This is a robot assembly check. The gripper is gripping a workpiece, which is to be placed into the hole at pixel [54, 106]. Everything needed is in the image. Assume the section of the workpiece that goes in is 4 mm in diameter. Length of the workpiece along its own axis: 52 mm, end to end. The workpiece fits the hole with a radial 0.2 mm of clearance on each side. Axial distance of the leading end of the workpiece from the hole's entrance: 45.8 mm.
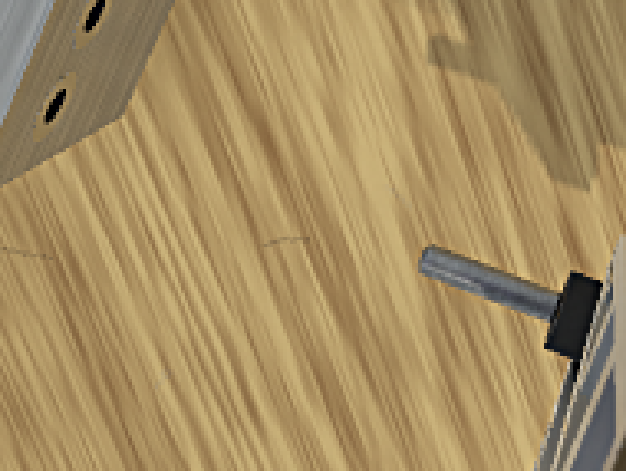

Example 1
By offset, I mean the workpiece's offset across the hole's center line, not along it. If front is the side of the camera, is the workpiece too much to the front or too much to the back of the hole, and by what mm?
Too much to the back, 5 mm.

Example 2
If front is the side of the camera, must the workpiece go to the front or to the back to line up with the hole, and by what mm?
To the front, 5 mm.

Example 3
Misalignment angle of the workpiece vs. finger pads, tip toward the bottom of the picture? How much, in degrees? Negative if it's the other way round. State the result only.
0

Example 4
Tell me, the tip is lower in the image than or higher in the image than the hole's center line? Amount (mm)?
2 mm higher

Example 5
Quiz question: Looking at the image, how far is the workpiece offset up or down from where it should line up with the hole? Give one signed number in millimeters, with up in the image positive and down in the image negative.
+2 mm

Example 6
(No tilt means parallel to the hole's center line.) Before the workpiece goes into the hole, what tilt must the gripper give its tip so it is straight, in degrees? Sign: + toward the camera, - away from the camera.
+6°

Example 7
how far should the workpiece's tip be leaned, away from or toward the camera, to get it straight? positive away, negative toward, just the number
-6°

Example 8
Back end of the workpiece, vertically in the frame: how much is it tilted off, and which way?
4°, up

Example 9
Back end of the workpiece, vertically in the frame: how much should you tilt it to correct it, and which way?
4°, down

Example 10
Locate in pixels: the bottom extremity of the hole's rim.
[44, 123]

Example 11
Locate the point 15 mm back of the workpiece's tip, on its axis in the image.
[535, 300]

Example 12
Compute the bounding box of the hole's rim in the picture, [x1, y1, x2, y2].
[43, 89, 65, 123]

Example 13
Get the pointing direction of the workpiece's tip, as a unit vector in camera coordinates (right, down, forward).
[-0.93, -0.36, 0.00]

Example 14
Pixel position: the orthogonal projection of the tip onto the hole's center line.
[415, 275]

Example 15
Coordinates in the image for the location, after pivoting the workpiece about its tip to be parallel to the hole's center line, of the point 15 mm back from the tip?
[530, 308]
